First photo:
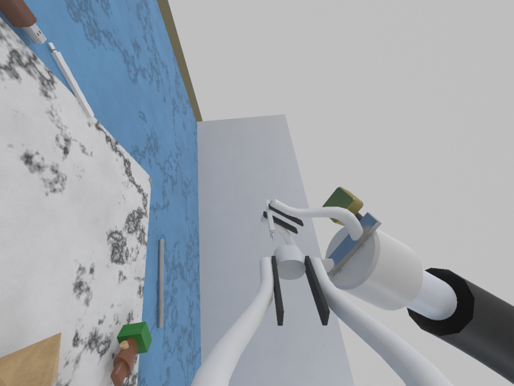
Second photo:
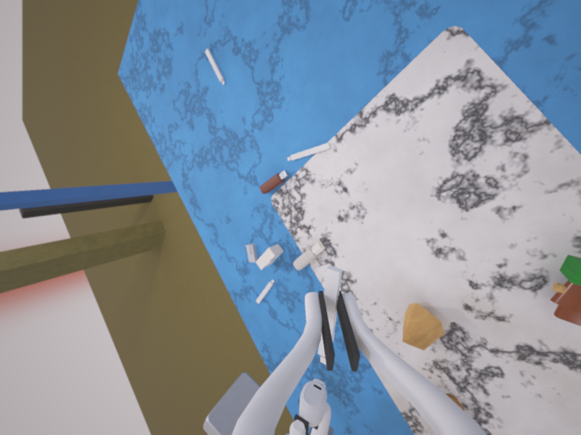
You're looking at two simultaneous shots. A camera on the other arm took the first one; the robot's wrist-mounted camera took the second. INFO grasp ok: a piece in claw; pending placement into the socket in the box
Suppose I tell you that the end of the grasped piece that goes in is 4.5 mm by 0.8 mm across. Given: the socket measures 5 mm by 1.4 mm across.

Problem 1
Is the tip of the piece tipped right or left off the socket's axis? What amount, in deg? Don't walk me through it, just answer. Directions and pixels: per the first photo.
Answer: 0°

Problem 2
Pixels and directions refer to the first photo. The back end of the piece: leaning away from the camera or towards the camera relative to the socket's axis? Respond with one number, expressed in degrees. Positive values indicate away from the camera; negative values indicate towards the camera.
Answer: 0

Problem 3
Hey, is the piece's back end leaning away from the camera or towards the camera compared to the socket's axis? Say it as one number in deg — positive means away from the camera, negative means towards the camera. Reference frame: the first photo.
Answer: 0

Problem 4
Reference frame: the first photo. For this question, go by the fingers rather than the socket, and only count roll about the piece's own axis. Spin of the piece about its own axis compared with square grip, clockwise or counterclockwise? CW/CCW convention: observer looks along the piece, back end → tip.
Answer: Clockwise

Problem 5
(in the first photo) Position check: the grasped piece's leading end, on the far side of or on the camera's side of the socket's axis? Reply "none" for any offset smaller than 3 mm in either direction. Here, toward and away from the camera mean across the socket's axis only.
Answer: none

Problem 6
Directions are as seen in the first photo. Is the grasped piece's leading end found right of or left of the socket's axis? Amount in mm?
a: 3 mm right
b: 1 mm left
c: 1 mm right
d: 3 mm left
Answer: d

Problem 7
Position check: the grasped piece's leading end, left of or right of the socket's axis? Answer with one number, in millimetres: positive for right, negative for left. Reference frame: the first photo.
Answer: -3

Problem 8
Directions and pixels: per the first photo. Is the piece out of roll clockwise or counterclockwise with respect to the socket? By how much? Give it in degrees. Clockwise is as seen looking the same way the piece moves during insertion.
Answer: Hard to tell from this view: somewhere between 17° clockwise and 17° counterclockwise. I'd look again from closer, or from another side.
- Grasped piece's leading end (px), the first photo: (273, 238)
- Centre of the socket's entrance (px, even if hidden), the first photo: (279, 253)
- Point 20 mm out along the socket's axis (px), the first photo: (276, 236)
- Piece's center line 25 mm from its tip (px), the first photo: (270, 221)
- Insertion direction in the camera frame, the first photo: [0.02, 0.37, -0.93]
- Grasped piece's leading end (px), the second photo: (323, 362)
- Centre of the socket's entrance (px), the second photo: (317, 387)
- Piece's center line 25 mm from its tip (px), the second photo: (327, 329)
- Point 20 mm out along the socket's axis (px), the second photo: (320, 363)
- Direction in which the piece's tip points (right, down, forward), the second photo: [-0.03, 0.94, 0.35]
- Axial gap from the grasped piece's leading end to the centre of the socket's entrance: 19 mm
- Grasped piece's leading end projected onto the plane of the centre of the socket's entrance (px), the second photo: (321, 384)
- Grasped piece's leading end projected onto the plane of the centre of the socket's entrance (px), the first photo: (275, 254)

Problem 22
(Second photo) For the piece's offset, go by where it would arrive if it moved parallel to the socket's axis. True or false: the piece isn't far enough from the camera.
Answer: False
